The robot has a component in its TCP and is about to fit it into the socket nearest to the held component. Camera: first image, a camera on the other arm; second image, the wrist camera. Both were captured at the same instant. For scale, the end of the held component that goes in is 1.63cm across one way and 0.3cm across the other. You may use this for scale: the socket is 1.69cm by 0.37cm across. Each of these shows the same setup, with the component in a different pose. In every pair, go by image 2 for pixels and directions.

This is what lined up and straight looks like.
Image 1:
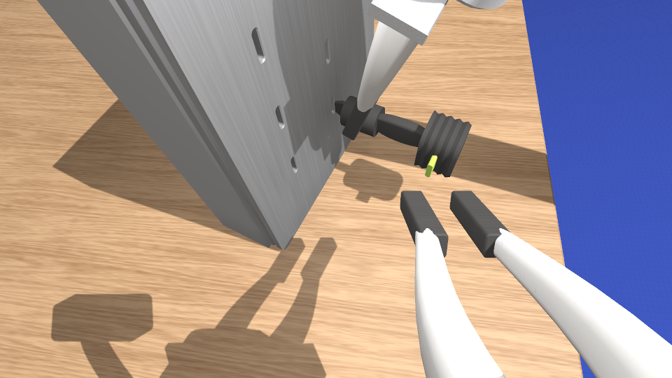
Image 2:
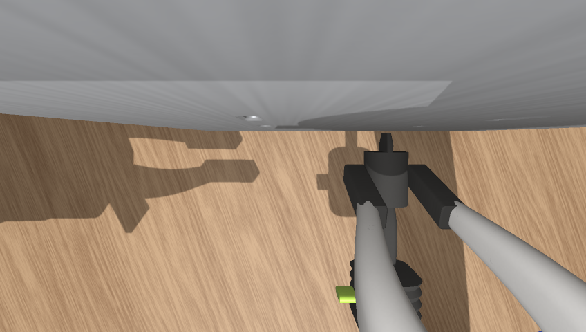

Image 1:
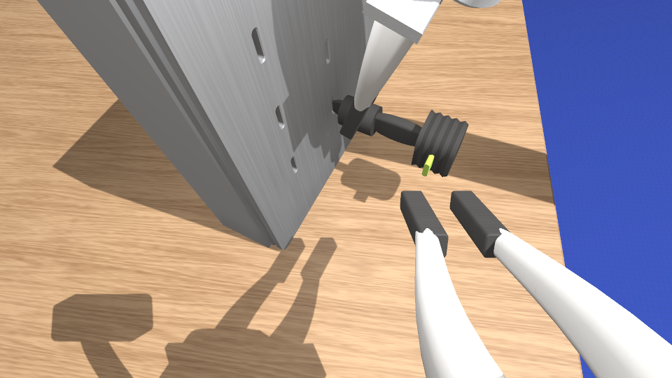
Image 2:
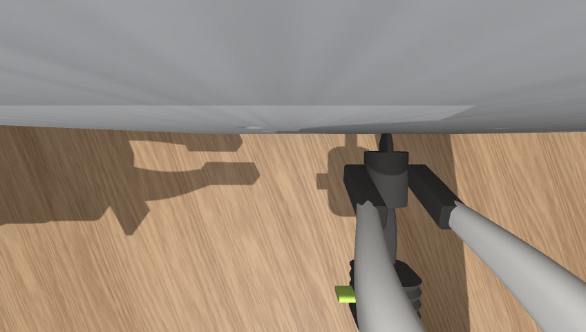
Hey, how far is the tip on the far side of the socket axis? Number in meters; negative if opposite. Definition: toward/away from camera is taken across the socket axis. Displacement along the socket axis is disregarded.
0.000

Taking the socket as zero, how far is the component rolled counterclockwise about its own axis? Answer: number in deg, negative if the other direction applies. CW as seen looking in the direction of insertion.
0

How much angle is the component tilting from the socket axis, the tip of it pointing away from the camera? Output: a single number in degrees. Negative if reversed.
0

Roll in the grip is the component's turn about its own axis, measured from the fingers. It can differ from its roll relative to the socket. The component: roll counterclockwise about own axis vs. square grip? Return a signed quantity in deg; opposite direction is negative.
0
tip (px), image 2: (386, 133)
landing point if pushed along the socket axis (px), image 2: (386, 132)
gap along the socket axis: 0.000 m

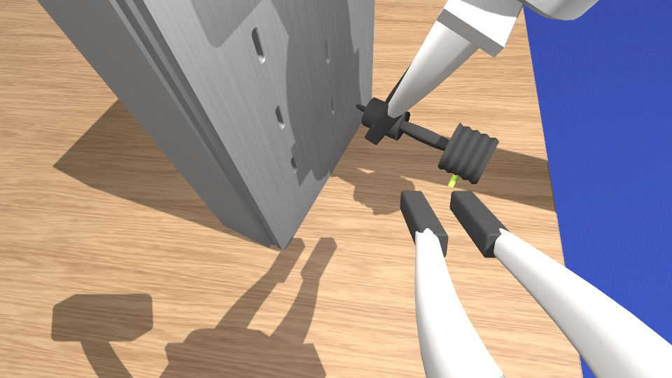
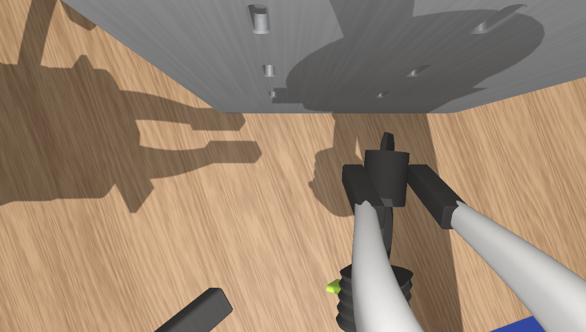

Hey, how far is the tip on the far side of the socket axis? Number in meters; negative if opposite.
-0.007

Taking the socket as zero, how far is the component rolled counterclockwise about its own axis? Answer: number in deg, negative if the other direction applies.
30

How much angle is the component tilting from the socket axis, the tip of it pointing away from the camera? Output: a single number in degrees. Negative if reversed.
1

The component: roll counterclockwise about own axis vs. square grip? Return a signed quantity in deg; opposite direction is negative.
30
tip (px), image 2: (388, 133)
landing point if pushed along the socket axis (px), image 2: (388, 92)
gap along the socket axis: 0.020 m

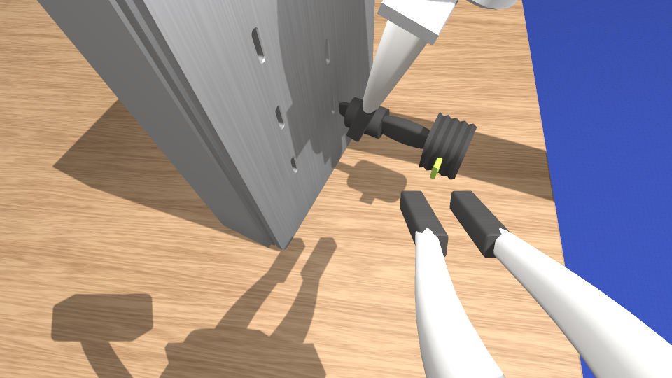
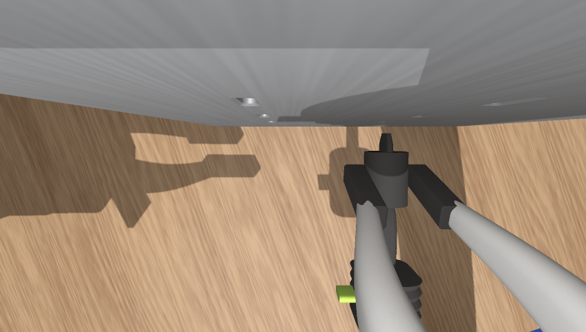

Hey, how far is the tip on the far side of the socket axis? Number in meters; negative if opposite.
0.000

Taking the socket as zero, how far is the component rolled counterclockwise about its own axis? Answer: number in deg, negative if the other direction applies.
0

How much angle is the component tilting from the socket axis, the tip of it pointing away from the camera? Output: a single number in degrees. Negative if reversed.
0

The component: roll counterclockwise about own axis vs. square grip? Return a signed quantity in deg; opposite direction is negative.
1
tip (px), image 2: (386, 133)
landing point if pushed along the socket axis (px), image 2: (386, 121)
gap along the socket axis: 0.005 m

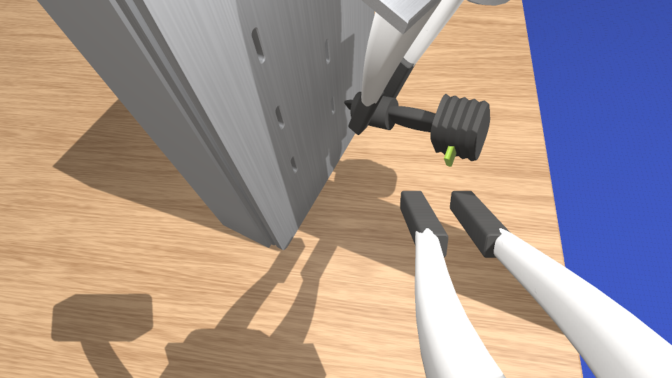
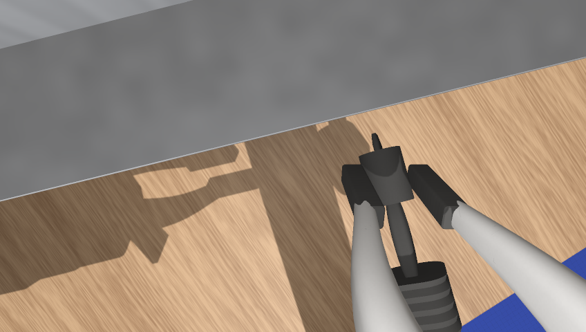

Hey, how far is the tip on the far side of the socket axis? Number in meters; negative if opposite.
-0.006

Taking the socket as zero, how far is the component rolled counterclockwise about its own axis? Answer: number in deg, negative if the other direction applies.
18

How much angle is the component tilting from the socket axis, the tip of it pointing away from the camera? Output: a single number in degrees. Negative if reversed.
12

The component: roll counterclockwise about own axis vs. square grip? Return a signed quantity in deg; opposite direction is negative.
21
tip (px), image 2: (374, 134)
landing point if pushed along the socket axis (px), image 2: (369, 111)
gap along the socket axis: 0.012 m
